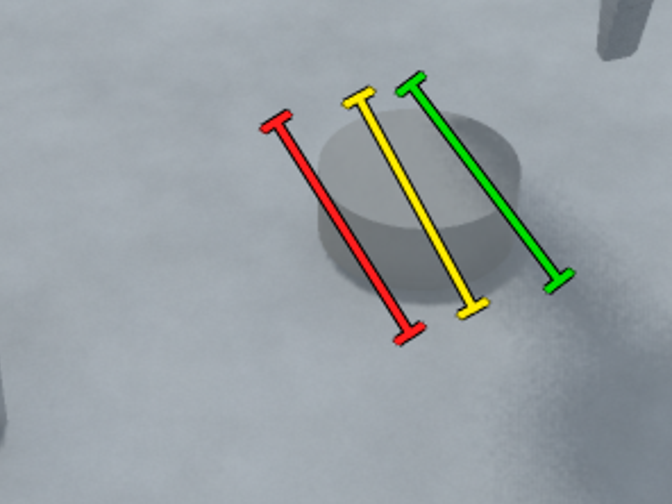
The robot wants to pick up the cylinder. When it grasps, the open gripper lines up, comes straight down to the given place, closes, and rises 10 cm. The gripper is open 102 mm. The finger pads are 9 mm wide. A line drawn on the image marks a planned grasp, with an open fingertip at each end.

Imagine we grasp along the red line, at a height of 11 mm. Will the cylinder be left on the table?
Yes.
